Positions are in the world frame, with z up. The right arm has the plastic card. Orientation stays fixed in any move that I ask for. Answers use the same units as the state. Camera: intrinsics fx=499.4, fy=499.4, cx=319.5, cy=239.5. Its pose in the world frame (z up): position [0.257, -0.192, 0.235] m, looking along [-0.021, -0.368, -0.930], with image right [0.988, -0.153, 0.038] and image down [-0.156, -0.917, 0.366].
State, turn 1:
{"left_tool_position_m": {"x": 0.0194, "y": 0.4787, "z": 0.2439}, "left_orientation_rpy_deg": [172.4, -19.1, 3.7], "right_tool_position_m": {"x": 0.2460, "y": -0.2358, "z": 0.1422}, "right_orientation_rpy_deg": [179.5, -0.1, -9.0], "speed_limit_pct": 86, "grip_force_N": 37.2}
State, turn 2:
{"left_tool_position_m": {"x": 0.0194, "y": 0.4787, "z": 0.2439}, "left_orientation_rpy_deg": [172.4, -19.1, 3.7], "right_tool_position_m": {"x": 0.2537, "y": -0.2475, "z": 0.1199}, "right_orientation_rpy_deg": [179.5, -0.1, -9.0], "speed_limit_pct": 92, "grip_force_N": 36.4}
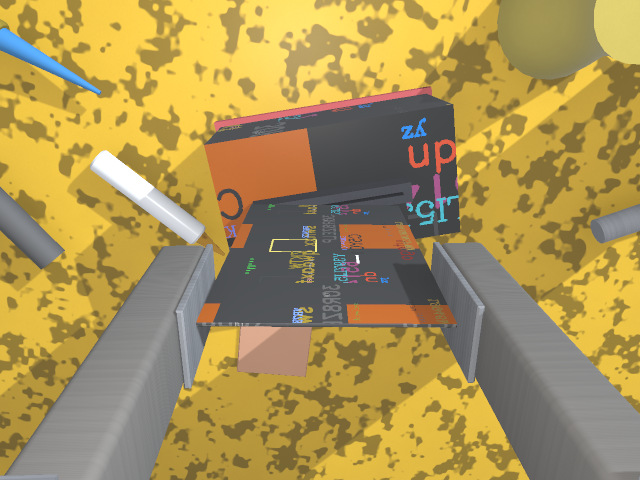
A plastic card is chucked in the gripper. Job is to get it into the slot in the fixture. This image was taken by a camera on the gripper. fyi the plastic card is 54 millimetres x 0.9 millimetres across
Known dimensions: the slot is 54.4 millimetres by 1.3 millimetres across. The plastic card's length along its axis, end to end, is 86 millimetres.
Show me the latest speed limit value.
92%
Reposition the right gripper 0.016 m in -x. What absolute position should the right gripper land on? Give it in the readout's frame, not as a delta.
{"x": 0.2377, "y": -0.2475, "z": 0.1199}
